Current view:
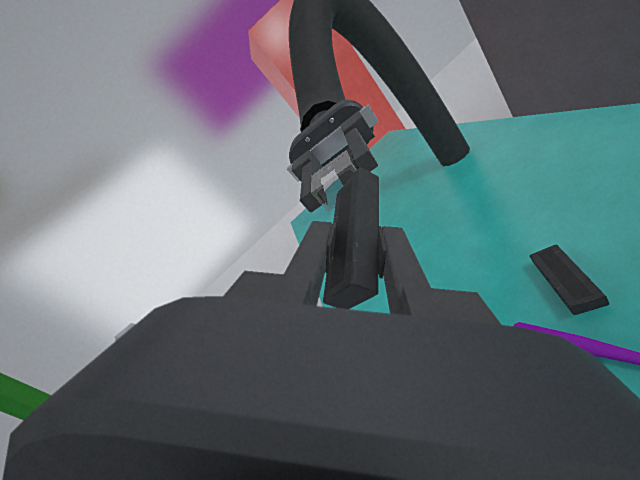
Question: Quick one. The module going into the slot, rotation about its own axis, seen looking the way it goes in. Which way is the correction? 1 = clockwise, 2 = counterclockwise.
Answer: 1
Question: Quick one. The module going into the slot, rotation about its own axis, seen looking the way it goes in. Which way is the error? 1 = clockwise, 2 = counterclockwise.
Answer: 2
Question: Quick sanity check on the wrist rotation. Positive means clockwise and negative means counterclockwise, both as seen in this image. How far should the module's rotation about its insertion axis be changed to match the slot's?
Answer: 23.9°
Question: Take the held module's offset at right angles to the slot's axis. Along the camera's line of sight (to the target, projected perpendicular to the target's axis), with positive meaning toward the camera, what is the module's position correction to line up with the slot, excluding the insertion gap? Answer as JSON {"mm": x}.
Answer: {"mm": -6.4}
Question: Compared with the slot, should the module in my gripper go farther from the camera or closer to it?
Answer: It should go farther from the camera.
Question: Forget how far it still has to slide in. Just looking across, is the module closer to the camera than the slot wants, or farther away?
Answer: closer
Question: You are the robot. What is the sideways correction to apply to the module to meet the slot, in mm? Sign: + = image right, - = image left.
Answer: -13.5 mm
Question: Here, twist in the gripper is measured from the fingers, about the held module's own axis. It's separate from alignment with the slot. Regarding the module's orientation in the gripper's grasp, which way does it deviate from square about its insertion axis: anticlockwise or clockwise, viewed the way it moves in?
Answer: Clockwise
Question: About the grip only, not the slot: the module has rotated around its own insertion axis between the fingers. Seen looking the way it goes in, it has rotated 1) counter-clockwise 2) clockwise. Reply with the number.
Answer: 2
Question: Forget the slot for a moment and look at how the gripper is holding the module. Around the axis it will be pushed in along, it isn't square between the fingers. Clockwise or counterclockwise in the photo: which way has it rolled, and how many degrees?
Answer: clockwise, 29.7 degrees
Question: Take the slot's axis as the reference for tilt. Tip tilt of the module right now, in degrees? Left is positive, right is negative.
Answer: -13.8°
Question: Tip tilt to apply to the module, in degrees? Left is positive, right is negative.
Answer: +13.8°
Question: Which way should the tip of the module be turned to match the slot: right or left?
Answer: Left
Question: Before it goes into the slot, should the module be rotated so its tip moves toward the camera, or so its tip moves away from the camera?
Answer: It should be rotated so its tip moves away from the camera.
